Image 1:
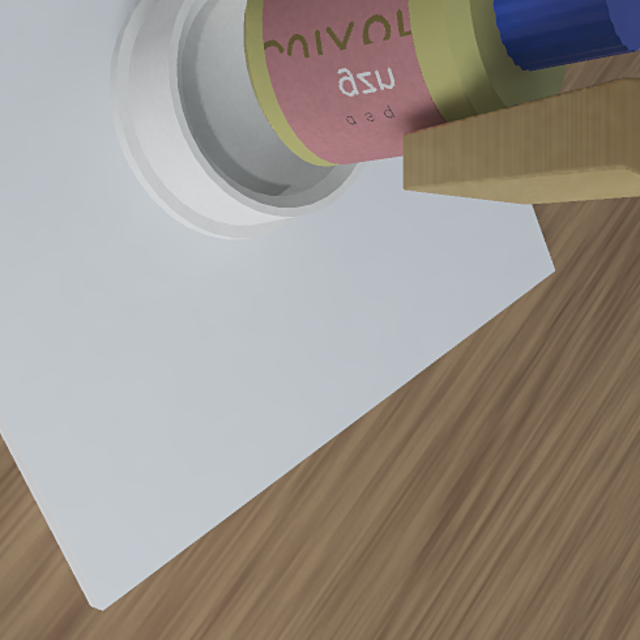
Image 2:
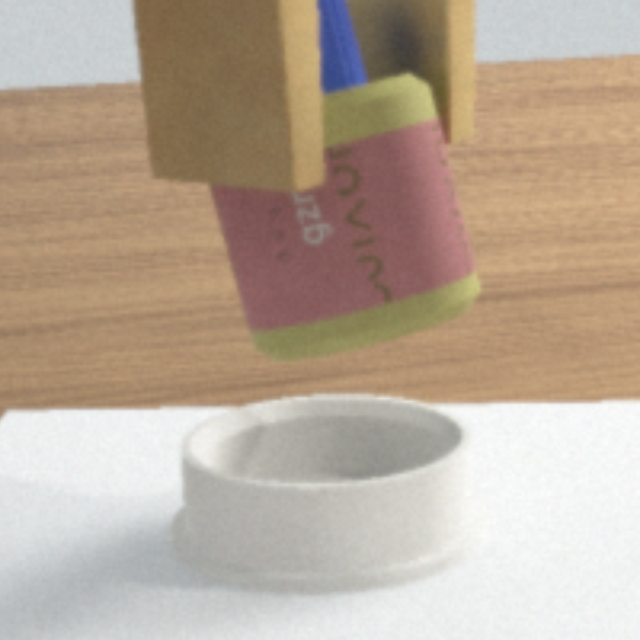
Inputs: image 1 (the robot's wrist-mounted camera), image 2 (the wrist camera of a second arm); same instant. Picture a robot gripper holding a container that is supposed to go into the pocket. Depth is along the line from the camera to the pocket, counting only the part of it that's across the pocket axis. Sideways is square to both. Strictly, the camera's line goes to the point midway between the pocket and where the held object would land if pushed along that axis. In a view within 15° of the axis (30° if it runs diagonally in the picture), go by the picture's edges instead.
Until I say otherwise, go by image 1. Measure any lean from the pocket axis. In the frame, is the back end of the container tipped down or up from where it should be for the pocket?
down
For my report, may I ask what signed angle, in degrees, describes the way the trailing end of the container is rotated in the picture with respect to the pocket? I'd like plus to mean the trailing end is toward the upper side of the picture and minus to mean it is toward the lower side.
-7°
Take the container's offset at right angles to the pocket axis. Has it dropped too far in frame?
No
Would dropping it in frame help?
Yes
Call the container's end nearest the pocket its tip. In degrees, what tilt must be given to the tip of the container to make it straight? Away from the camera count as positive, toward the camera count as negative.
+14°
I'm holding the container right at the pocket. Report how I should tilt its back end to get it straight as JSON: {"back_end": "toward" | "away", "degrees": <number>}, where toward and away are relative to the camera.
{"back_end": "toward", "degrees": 14}
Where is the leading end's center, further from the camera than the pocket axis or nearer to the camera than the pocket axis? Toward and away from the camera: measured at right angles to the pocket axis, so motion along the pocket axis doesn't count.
Nearer
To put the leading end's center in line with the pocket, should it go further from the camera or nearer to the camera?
Further
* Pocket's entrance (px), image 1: [280, 85]
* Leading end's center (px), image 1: [304, 54]
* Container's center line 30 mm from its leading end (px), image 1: [519, 5]
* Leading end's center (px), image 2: [371, 333]
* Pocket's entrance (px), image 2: [327, 437]
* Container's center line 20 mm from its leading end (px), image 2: [331, 180]
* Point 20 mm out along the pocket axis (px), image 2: [320, 290]
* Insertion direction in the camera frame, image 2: [0.02, 0.95, 0.30]
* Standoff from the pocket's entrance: 15 mm
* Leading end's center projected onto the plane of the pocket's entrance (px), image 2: [375, 445]
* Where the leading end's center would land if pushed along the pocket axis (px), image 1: [238, 79]
